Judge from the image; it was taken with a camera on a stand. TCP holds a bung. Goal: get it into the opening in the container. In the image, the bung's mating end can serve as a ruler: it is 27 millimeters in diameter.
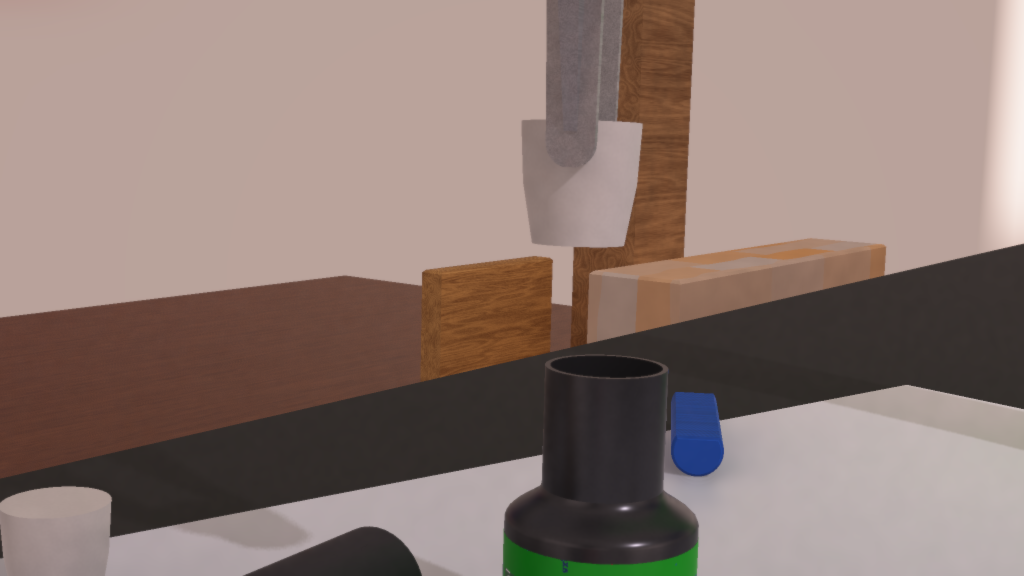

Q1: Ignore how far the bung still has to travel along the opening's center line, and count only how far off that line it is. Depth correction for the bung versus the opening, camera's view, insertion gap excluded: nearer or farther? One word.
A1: farther

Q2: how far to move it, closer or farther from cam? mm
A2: farther, 2.0 mm

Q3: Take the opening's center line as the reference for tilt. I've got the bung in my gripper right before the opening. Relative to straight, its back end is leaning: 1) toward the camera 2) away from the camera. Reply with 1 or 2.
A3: 2

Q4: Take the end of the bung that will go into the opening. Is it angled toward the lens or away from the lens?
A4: Toward the lens

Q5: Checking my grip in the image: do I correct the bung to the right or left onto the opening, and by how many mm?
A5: Right, 7.9 mm

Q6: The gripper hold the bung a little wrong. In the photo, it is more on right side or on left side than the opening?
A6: Left side
